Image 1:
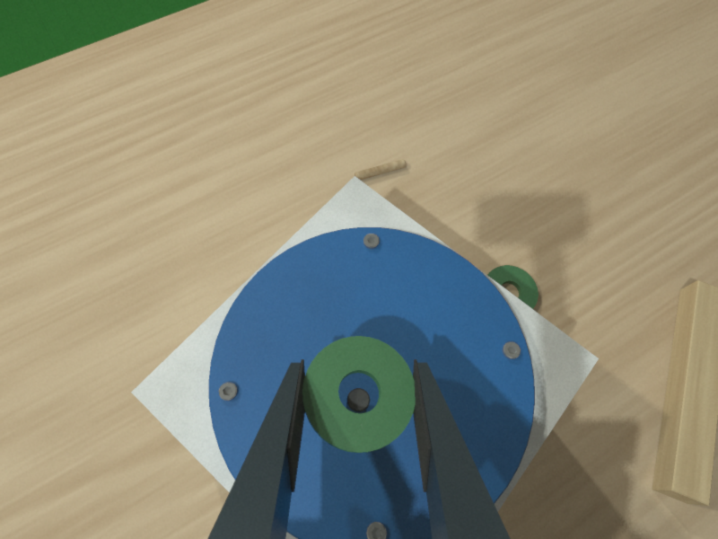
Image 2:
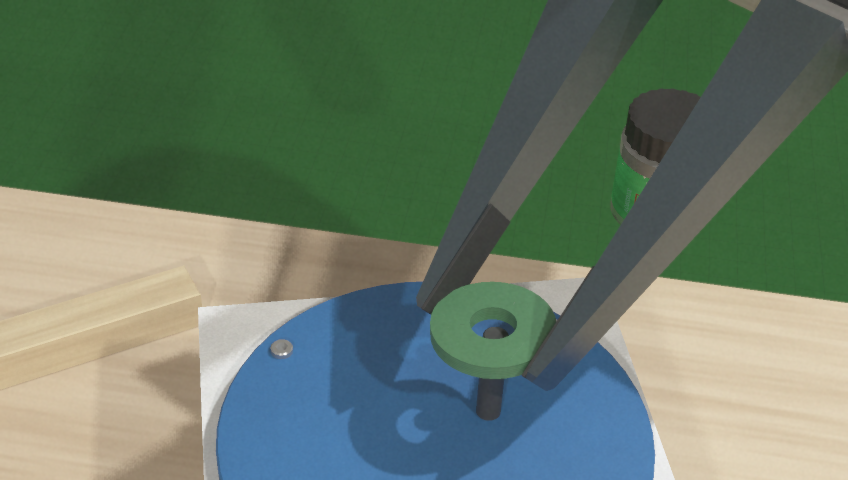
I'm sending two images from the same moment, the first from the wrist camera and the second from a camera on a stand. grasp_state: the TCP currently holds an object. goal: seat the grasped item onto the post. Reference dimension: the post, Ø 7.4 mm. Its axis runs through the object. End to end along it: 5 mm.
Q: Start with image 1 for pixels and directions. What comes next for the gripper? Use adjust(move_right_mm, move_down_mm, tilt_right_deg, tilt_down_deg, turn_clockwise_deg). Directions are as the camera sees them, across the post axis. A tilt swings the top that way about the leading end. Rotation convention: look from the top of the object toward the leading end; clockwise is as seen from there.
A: adjust(0.1, 1.6, -3, 0, 0)
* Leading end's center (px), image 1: (358, 393)
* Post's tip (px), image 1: (358, 399)
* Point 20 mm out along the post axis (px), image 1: (361, 389)
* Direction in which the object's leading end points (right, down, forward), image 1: [-0.10, 0.38, 0.92]
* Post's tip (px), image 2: (496, 334)
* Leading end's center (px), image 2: (492, 335)
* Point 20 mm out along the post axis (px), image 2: (501, 282)
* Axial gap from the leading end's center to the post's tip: 1.2 mm
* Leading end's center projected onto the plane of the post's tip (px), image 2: (492, 338)
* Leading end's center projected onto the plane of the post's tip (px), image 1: (358, 394)
